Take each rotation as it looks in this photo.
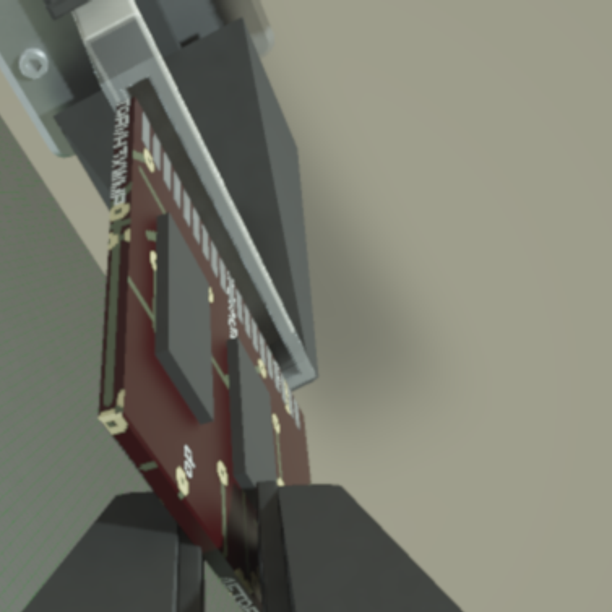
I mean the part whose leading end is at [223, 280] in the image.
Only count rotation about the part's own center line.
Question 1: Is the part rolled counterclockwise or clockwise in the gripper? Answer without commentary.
Counterclockwise
